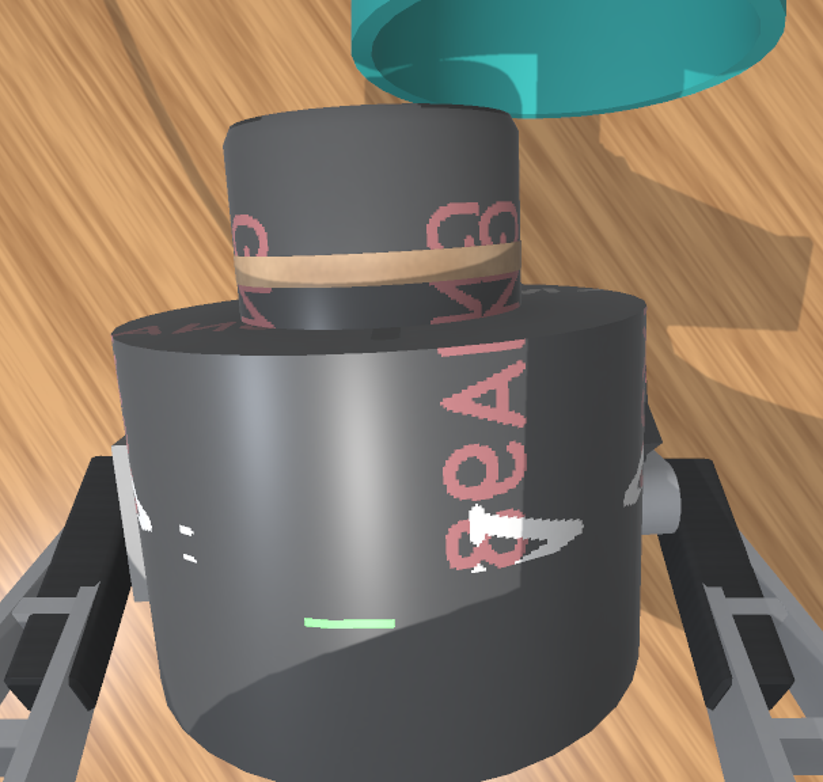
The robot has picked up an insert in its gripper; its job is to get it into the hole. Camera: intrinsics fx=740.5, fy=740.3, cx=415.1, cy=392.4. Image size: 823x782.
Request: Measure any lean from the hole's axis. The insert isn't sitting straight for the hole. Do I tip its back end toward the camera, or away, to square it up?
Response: Toward
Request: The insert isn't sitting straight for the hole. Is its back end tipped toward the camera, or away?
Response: Away
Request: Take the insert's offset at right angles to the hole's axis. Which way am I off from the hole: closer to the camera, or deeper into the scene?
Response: Deeper into the scene.
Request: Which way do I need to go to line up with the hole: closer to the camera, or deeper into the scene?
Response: Closer to the camera.
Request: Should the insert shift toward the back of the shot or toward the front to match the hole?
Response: Toward the front
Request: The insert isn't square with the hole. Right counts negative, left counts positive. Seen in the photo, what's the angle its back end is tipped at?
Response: -3°
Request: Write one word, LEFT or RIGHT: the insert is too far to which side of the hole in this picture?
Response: LEFT
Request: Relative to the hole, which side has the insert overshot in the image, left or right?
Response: Left
